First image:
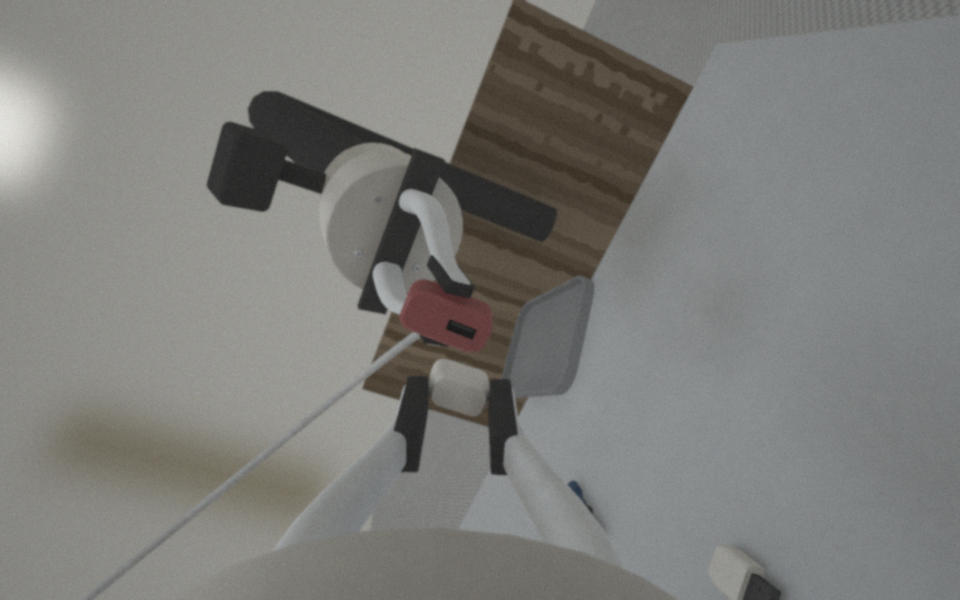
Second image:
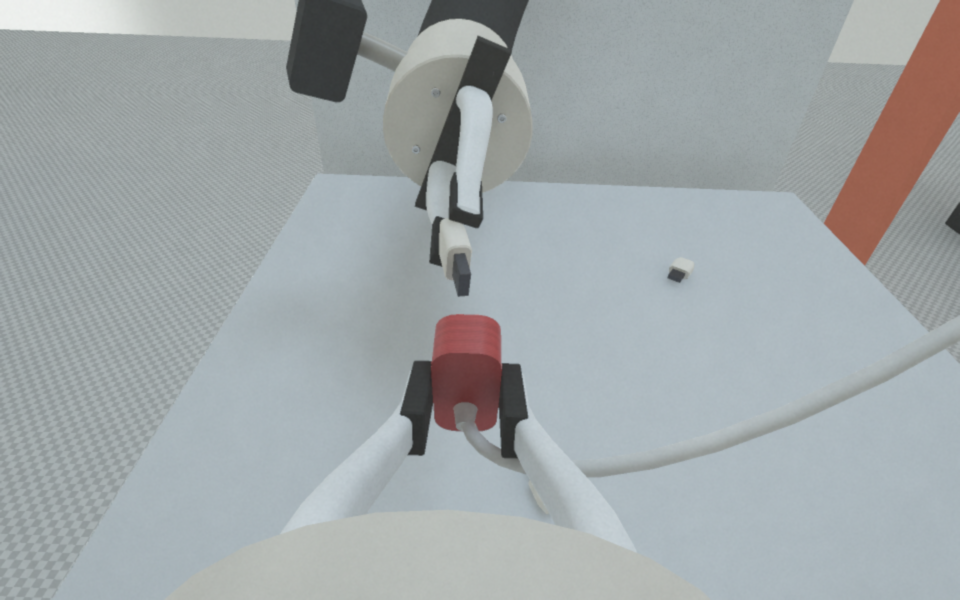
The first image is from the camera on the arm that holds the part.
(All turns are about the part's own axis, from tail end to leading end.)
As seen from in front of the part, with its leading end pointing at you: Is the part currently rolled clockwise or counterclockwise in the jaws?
Counterclockwise
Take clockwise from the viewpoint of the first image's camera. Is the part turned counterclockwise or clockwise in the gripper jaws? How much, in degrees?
17° clockwise
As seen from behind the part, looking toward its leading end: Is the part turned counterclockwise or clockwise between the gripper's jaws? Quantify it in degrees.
17° clockwise
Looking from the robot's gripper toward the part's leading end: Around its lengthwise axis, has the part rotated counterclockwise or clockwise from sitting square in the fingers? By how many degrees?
17° clockwise
